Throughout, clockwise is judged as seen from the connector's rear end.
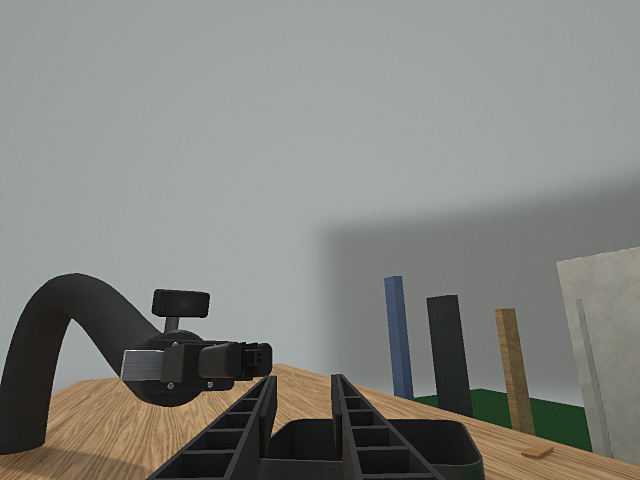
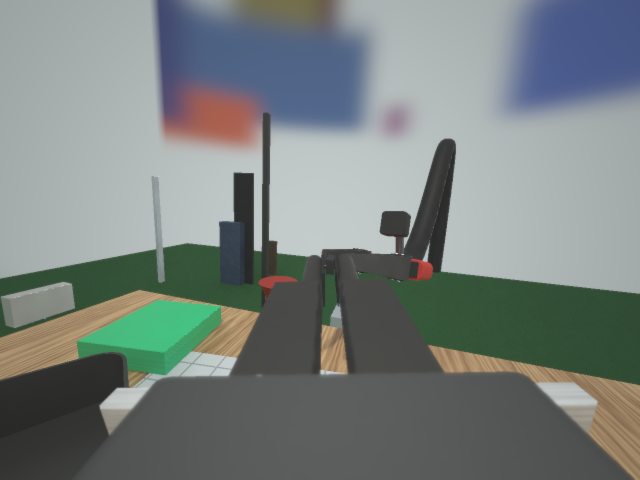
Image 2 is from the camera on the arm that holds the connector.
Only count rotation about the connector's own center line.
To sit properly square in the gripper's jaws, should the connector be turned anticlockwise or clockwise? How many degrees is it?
Anticlockwise, 5°
